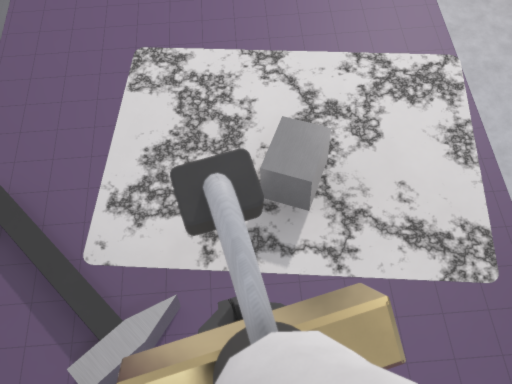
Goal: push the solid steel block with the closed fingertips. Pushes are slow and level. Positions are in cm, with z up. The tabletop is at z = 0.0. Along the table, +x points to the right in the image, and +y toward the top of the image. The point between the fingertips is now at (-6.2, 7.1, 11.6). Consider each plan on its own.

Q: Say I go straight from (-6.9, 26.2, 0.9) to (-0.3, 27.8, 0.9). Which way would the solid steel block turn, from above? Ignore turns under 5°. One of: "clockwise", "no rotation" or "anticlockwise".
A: anticlockwise

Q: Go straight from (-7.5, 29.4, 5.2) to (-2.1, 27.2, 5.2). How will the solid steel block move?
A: It slides, and turns counterclockwise by about 30° (seen from above).

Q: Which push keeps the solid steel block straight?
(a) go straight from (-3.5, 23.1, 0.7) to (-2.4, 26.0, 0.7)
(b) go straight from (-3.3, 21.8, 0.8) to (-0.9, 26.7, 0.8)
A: (b)

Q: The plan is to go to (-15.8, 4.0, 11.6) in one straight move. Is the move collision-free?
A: Yes

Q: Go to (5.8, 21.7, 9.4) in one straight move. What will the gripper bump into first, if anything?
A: Nothing
